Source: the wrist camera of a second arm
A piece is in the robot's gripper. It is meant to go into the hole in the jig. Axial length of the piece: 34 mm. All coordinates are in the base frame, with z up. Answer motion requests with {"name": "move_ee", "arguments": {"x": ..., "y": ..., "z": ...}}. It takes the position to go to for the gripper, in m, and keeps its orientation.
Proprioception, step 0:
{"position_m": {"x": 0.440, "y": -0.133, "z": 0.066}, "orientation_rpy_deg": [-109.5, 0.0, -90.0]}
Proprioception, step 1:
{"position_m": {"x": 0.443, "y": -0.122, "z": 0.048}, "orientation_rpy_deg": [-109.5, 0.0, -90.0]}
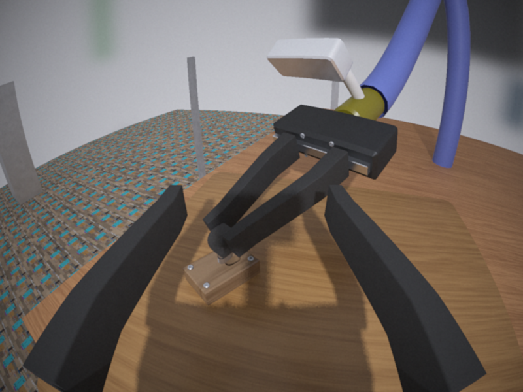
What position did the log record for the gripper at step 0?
{"x": 0.440, "y": -0.133, "z": 0.066}
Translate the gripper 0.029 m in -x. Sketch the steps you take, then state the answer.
Now at {"x": 0.443, "y": -0.122, "z": 0.048}
Move by {"x": -0.029, "y": 0.000, "z": 0.000}
x: 0.443 - 0.029 = 0.414
y: -0.122 + 0.000 = -0.122
z: 0.048 + 0.000 = 0.048
Answer: {"name": "move_ee", "arguments": {"x": 0.414, "y": -0.122, "z": 0.048}}
